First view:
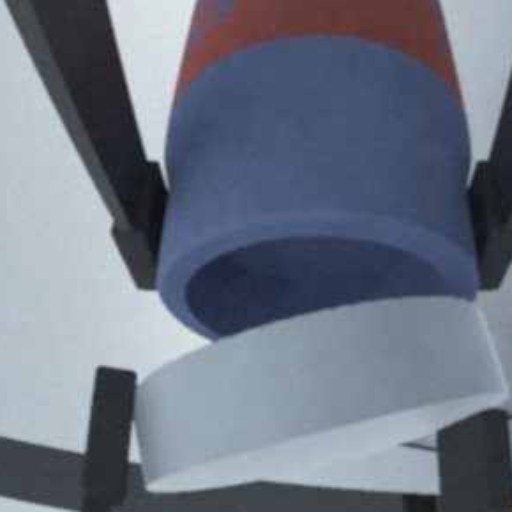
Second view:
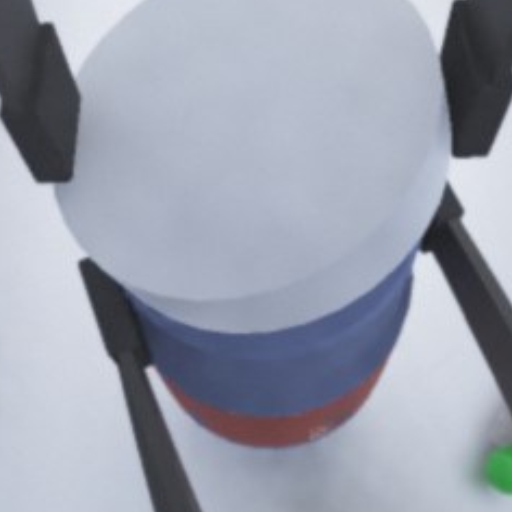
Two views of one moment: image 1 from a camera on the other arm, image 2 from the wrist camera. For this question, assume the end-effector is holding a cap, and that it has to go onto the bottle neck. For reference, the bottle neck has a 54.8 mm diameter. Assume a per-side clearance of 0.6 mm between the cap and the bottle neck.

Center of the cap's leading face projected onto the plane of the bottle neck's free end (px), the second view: (263, 182)
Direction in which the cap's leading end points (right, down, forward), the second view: [0.29, 0.52, 0.80]
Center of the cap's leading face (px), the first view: (309, 369)
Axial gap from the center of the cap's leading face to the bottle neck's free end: 10.2 mm
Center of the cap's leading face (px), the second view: (261, 151)
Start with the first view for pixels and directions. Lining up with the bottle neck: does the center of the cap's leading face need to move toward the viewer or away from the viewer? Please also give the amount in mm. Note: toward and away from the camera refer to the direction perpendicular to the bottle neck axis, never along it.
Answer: Toward, 3.0 mm
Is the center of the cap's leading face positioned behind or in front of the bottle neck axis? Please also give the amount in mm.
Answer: Behind, 3.0 mm
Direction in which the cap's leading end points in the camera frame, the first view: [-0.25, -0.89, 0.38]
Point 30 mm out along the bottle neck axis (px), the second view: (255, 94)
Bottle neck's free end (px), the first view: (317, 306)
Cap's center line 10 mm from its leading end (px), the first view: (324, 427)
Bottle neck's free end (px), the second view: (262, 199)
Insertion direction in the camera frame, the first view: [0.00, -0.87, 0.49]
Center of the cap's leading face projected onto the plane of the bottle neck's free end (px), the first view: (309, 314)
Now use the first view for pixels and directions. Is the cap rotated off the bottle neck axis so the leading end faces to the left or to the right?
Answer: Left
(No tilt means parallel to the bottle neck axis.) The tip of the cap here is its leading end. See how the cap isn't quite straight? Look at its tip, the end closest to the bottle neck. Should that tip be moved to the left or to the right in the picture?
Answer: Right
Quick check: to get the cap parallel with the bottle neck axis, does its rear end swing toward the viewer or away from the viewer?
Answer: Toward
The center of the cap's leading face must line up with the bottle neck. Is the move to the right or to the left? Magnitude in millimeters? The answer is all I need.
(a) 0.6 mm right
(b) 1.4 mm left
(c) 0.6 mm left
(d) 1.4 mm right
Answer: d
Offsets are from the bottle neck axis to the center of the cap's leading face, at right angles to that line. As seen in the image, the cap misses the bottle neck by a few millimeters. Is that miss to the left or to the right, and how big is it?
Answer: To the left, 1.4 mm
